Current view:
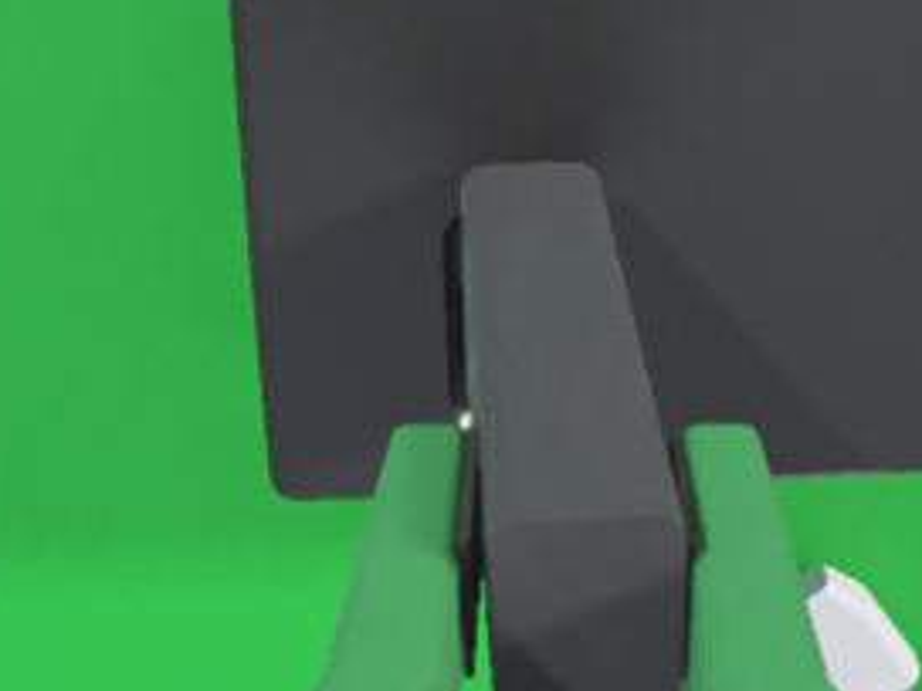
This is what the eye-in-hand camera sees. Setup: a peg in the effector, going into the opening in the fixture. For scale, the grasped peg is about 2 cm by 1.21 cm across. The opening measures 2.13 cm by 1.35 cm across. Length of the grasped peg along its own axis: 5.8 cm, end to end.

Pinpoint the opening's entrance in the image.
[529, 322]

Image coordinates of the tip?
[531, 267]

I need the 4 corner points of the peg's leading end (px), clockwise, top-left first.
[460, 165], [599, 161], [598, 364], [465, 369]

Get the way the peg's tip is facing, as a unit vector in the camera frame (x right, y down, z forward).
[-0.08, -0.41, 0.91]

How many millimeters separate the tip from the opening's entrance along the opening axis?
2.7 mm

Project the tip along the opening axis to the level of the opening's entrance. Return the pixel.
[529, 255]

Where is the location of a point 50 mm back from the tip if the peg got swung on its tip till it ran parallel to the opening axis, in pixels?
[564, 568]

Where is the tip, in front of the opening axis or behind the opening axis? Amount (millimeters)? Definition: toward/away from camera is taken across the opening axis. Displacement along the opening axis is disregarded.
in front, 6.7 mm

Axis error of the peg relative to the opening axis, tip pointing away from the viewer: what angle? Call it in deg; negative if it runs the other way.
-1

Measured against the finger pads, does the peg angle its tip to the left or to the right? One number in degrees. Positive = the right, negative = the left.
-5
